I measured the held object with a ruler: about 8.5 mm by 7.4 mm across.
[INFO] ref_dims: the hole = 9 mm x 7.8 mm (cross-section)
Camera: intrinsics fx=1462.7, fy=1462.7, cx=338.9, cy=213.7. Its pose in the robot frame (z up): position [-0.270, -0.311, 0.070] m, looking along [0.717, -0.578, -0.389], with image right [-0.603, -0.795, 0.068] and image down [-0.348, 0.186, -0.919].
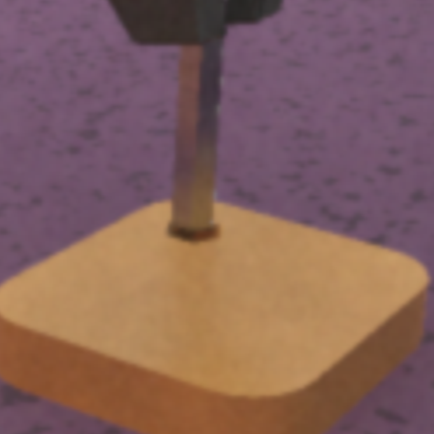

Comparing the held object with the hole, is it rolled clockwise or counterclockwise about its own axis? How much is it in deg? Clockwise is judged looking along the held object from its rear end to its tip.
Unclear from this view: somewhere between 11 degrees clockwise and 23 degrees counterclockwise. A closer look or another angle would help.
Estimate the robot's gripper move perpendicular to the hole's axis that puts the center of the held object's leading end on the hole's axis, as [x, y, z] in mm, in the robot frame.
[-1.2, 0.3, 0.0]
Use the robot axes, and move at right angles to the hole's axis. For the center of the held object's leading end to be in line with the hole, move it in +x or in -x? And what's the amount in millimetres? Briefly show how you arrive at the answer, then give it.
Move right ≈ 0.4 mm, along [-0.54, -0.84, 0.00]
Move away from the camera ≈ -1.2 mm, along [0.84, -0.54, 0.00]
x: 0.4 × -0.54 + -1.2 × 0.84 = -1.2 mm
Answer: -x, 1.2 mm
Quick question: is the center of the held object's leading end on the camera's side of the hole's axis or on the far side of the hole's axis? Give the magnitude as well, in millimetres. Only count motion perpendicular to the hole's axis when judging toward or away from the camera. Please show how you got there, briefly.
Tip at (191, 225), hole at (194, 230)
Gap along the axis ≈ 0.5 mm
Pushed straight in, it lands at (191, 227)
Its miss has a component of 2.6 px away from the camera
Scale that way ≈ 2.24 px/mm
Offset = 2.6 / 2.24 = 1.2 mm
Answer: Far side, 1.2 mm
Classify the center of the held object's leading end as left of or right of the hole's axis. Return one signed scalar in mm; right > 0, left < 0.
-0.4
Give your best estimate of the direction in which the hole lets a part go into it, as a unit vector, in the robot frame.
[0.00, 0.00, -1.00]
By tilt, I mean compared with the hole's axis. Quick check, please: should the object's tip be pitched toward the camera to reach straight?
No
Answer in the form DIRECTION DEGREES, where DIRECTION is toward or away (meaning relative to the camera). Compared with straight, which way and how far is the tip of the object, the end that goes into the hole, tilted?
toward 6
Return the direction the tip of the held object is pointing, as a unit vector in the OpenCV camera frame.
[-0.08, 0.95, 0.29]
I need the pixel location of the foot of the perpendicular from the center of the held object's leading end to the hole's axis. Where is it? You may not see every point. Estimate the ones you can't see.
(194, 228)
